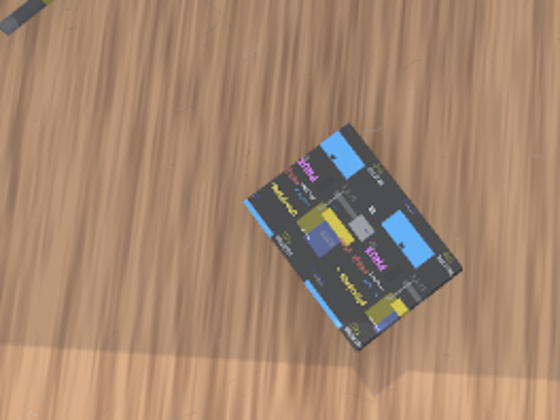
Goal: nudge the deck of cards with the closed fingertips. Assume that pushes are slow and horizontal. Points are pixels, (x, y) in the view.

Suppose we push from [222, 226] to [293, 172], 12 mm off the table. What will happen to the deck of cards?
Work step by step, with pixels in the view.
In the view, it goes mostly right.
The center of mass is at [354, 236].
The push's line passes above the center of mass.
Pushing right, above the center of mass, turns it clockwise.
Answer: It slides, and turns clockwise by about 25° (seen from above).
